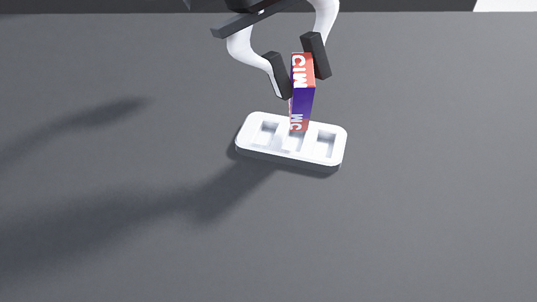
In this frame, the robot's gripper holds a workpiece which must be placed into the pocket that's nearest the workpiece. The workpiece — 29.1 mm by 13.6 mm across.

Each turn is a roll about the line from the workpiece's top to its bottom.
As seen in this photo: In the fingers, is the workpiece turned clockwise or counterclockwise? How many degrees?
clockwise, 30 deg
